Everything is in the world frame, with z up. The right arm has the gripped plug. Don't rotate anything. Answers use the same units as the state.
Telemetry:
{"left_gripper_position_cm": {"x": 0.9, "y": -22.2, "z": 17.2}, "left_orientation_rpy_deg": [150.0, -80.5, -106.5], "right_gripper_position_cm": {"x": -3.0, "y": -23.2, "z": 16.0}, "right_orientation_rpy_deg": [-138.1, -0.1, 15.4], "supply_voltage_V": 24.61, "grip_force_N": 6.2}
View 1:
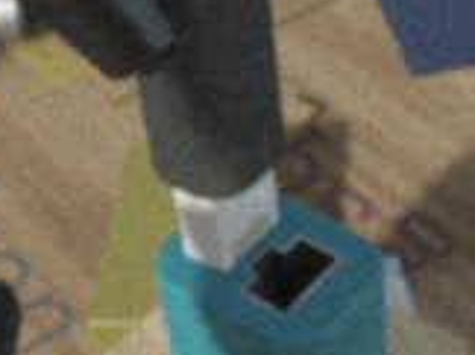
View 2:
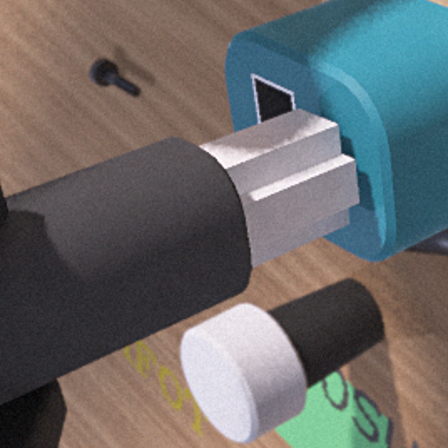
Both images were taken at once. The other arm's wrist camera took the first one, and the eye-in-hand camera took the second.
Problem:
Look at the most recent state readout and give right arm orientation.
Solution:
[-138.1, -0.1, 15.4]

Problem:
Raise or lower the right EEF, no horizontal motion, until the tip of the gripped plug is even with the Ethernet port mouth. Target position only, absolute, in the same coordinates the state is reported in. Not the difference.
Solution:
{"x": -3.0, "y": -23.2, "z": 15.9}
